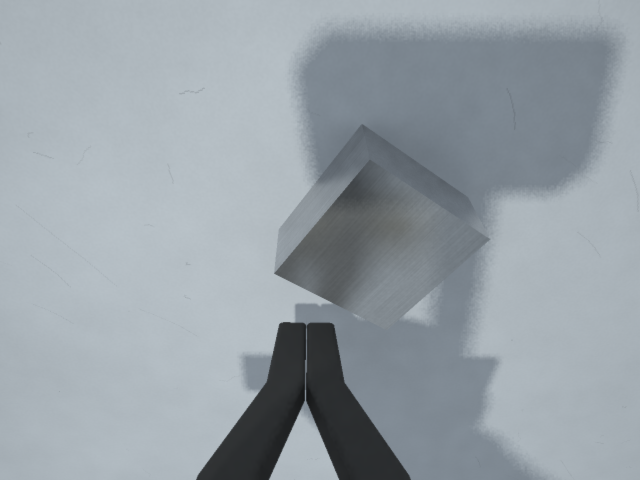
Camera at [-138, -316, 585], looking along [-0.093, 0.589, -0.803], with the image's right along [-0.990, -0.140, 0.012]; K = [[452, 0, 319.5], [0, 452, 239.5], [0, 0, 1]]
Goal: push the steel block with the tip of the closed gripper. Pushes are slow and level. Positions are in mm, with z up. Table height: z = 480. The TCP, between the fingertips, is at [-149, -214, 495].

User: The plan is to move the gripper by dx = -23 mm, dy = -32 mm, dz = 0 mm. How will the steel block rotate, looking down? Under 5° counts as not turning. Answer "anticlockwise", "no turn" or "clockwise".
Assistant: anticlockwise
